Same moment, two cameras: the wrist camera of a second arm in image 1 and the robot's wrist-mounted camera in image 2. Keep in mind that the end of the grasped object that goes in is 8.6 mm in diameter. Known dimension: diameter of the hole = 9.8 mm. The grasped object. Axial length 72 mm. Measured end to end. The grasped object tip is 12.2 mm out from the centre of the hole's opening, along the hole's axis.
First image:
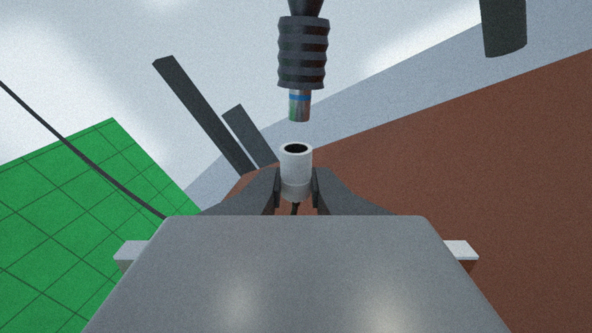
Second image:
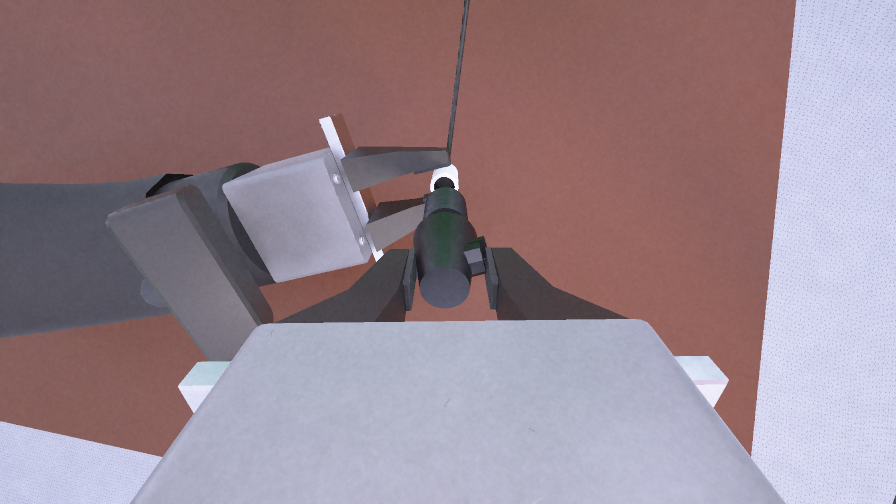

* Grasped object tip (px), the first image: (298, 119)
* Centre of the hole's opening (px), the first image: (296, 148)
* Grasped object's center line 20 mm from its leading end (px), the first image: (301, 64)
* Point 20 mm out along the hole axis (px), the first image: (296, 99)
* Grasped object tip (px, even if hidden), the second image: (445, 196)
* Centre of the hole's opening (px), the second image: (444, 187)
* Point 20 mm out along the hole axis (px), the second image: (442, 200)
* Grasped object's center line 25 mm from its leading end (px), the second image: (445, 218)
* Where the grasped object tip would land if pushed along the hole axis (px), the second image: (446, 188)
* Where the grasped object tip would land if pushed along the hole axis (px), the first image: (298, 147)
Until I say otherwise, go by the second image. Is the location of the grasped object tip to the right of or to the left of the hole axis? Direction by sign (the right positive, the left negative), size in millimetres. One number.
+1.2
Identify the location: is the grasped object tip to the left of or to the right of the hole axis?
Right
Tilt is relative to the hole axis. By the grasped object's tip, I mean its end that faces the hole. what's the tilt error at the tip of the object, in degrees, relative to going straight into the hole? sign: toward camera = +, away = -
+2°
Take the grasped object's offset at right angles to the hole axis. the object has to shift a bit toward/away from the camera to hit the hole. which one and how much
toward, 0.7 mm
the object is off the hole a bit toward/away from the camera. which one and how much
away, 0.7 mm
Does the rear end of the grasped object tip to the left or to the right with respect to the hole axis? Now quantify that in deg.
2° right
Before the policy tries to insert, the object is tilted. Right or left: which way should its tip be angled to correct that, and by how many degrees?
Right, 2 degrees
